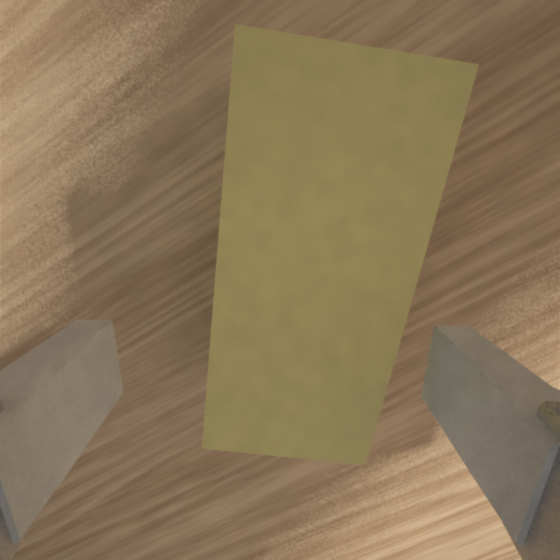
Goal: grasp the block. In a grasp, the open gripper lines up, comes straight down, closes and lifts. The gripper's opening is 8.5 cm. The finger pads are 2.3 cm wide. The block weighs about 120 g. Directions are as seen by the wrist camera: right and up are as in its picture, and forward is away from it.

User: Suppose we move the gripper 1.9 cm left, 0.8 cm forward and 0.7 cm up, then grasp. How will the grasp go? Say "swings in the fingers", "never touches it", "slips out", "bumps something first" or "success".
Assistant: bumps something first
